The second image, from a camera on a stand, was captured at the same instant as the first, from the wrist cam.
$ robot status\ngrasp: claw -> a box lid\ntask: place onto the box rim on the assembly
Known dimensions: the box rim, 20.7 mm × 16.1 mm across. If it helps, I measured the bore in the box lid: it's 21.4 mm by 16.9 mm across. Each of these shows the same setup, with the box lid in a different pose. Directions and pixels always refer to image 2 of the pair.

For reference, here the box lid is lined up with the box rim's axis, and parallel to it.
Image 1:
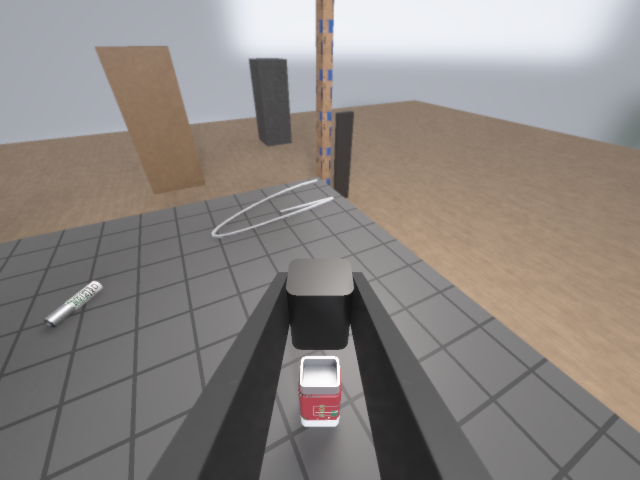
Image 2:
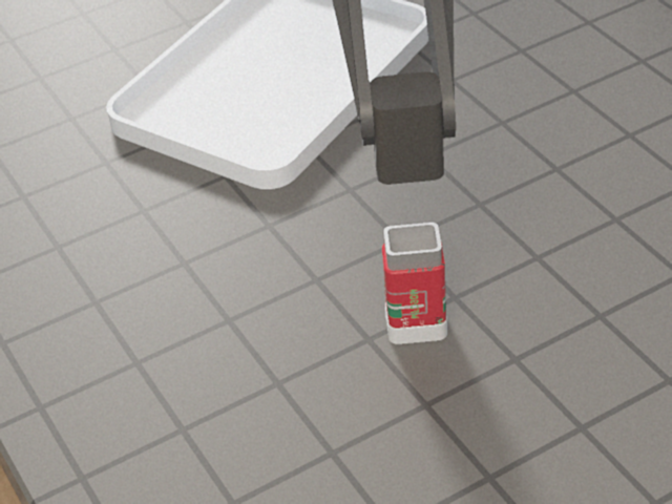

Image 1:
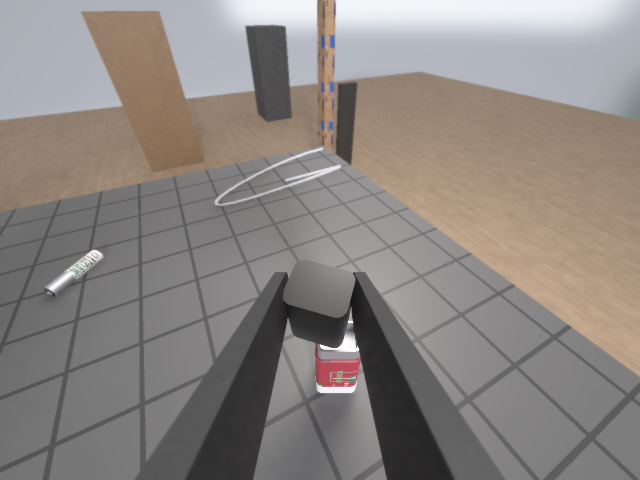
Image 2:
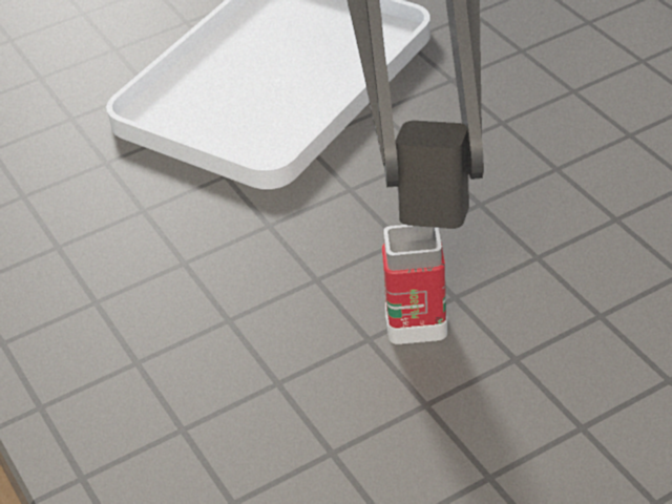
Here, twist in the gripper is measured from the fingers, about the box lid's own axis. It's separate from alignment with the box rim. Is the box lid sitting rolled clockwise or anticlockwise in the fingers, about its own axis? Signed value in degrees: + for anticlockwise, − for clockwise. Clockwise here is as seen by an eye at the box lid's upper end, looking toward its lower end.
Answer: -17
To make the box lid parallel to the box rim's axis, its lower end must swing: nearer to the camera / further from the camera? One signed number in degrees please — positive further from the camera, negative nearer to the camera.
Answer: 10
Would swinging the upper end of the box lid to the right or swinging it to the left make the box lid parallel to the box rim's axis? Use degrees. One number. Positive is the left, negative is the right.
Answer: 0
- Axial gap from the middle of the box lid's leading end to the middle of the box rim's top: 11.5 mm
